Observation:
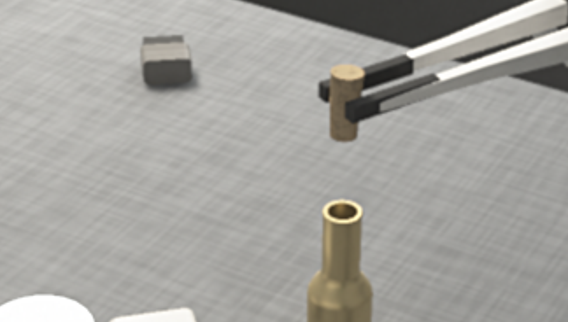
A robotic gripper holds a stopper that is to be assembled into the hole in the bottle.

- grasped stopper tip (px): (343, 135)
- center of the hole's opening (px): (342, 211)
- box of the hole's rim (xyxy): [326, 202, 358, 220]
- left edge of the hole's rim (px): (326, 210)
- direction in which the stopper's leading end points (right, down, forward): [-0.08, 0.87, 0.48]
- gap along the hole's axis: 35.5 mm
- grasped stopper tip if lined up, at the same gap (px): (345, 134)
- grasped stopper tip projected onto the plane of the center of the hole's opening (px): (341, 212)
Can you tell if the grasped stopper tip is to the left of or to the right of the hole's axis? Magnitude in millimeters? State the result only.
left, 0.6 mm
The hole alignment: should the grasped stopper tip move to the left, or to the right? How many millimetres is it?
right, 0.6 mm
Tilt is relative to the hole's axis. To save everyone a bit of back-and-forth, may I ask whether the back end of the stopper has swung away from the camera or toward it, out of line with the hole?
Away
